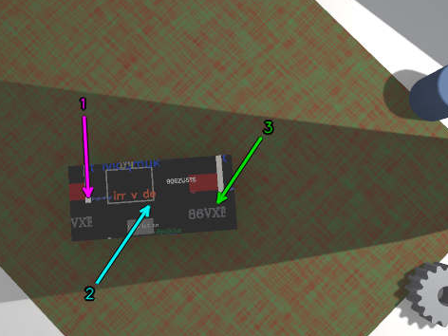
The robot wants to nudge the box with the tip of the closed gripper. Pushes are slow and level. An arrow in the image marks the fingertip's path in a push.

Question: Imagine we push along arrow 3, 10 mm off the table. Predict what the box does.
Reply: It slides, and turns clockwise by about 20° (seen from above).
